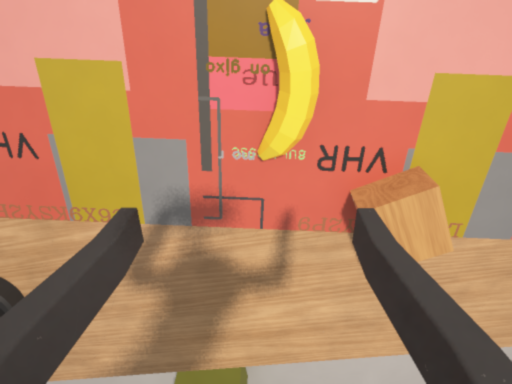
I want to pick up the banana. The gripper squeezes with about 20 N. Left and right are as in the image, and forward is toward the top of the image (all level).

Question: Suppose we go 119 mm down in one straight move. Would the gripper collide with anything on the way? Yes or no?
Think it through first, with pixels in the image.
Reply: Path of the gripper's tip: (246, 225) to (254, 143)
Height above the table: 143 mm to 24 mm
Nothing is in the way.
Answer: No
